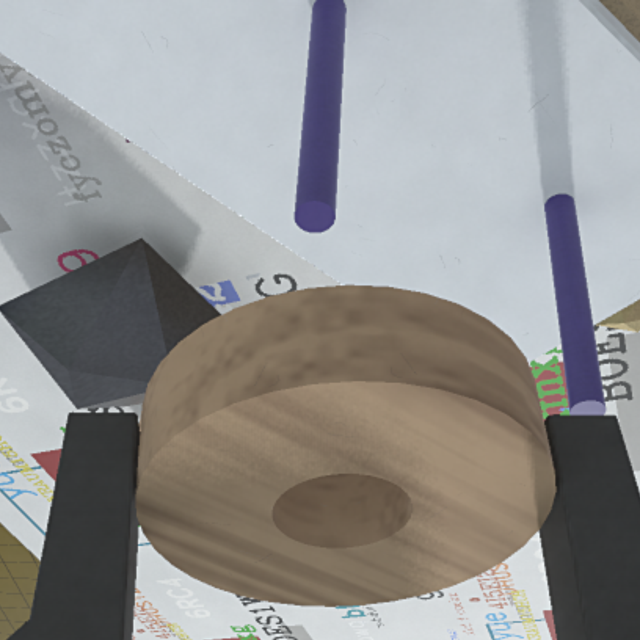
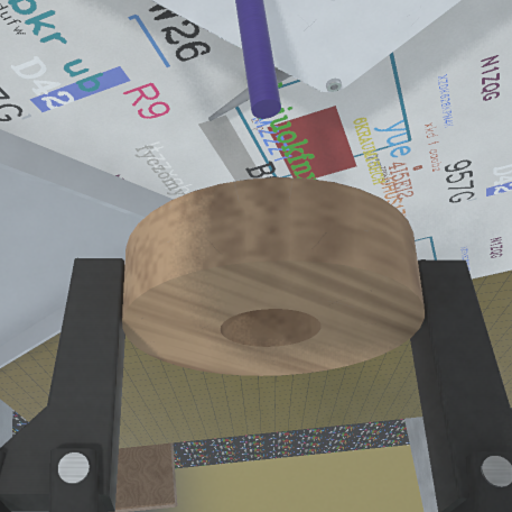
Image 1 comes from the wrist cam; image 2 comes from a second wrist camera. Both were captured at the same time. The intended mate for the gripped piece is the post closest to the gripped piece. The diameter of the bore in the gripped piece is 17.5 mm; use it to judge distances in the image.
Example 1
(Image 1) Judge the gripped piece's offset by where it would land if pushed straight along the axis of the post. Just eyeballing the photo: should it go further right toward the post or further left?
It should go further left.

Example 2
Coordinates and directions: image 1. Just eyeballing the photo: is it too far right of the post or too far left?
It's too far right.

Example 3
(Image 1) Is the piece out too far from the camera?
Yes

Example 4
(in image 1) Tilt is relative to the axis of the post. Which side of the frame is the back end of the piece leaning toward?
Right
